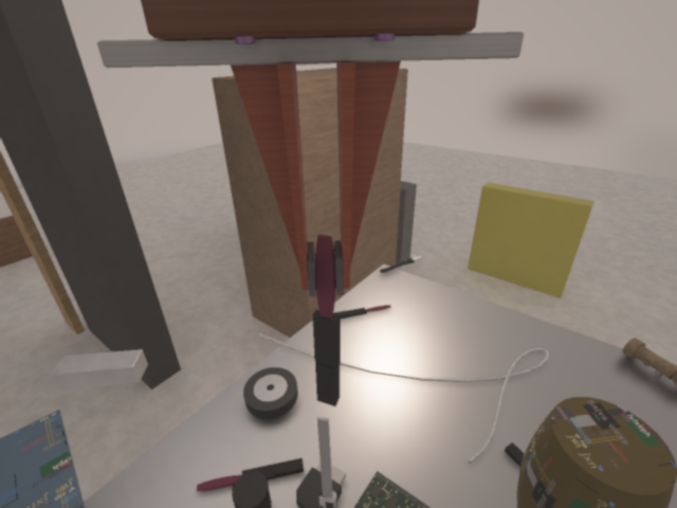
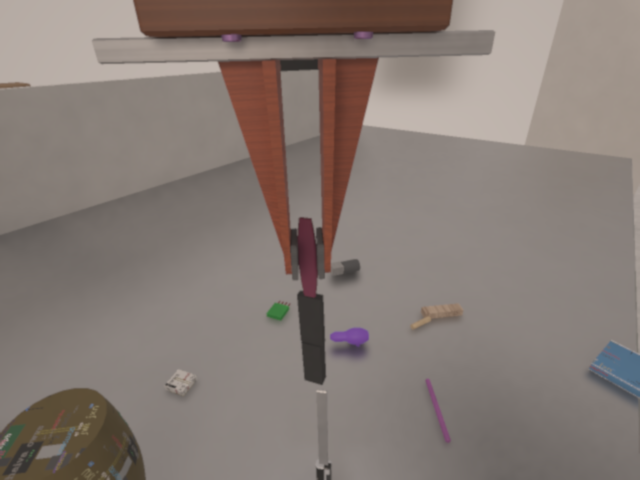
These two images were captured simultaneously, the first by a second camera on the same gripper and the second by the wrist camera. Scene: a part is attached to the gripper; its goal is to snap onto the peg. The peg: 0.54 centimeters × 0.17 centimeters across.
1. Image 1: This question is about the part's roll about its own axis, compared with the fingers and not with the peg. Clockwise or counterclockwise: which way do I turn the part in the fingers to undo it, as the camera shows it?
counterclockwise

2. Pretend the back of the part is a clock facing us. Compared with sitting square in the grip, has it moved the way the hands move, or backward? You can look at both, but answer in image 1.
It has moved the way the hands move, 24°.

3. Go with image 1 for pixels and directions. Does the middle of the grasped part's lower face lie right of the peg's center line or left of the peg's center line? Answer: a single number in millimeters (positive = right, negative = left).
+3.1

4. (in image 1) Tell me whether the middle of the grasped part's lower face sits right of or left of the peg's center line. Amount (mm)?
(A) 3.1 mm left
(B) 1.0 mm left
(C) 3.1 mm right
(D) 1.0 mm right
C

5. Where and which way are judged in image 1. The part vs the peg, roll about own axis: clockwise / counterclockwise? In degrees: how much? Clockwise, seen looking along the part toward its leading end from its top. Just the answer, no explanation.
Clockwise, 11 degrees

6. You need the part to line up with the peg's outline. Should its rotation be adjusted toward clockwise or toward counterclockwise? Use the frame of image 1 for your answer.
It should be adjusted toward counterclockwise.

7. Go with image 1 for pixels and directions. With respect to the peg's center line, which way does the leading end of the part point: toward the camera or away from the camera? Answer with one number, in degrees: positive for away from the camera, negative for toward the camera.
+2

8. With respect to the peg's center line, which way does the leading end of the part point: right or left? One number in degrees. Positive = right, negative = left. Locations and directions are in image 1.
-1

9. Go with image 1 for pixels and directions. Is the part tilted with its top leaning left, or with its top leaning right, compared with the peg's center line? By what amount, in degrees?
Right, 1 degree

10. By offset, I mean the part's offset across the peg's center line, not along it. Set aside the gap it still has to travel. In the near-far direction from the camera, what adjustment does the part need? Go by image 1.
Move it nearer the camera.

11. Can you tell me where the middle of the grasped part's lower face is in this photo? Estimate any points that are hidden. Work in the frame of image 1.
x=328, y=399

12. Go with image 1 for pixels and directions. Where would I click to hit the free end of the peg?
x=322, y=418

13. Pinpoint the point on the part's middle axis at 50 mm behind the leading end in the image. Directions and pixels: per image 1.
x=326, y=315

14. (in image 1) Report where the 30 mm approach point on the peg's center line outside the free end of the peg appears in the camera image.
x=320, y=373

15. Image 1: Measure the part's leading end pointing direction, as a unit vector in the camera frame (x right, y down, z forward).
[0.00, 0.86, 0.51]

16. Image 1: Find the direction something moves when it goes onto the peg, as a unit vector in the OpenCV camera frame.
[0.02, 0.87, 0.49]

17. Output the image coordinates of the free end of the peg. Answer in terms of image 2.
x=321, y=390

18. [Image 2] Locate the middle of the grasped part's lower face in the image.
x=315, y=378

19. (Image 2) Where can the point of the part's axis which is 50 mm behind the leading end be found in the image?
x=310, y=295

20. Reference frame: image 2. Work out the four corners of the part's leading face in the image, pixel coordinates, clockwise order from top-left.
x=308, y=371, x=326, y=376, x=322, y=385, x=304, y=380

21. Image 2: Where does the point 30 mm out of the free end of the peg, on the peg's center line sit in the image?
x=320, y=347

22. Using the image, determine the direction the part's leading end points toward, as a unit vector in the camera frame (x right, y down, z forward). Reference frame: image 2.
[0.04, 0.88, 0.47]

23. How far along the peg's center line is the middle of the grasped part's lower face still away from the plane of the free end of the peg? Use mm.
11.1 mm

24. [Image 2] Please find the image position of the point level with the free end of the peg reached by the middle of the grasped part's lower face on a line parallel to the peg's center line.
x=315, y=393

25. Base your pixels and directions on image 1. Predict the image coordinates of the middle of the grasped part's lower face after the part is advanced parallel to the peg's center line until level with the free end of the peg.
x=329, y=415
